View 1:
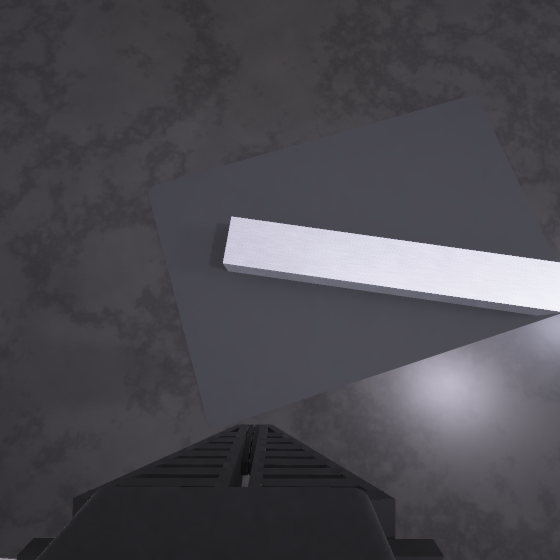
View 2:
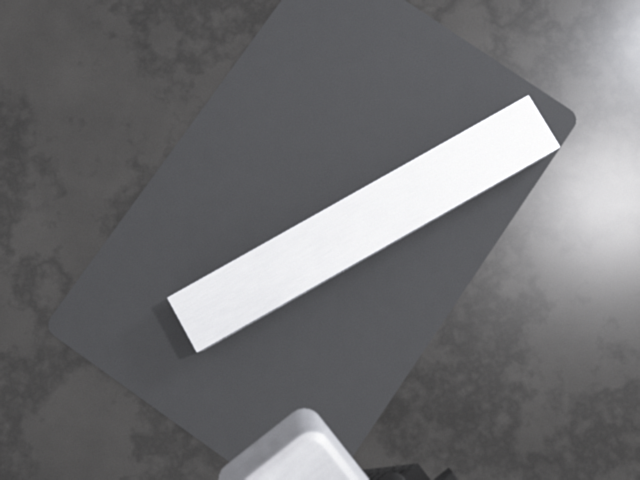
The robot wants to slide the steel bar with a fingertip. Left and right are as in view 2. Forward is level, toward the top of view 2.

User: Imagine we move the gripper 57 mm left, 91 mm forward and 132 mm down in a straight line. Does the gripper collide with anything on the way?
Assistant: Yes
